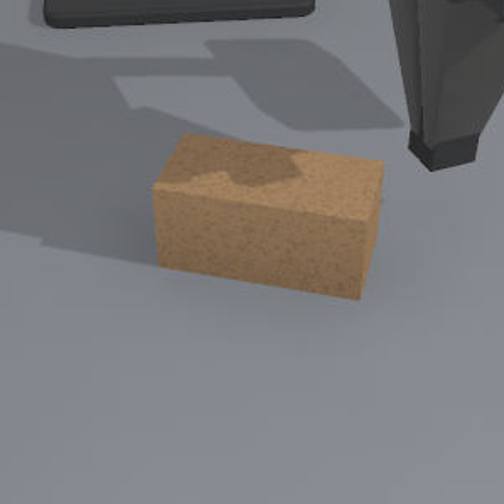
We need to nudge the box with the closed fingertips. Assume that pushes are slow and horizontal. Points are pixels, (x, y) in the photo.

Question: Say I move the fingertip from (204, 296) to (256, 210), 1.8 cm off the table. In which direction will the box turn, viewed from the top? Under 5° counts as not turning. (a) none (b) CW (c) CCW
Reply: b
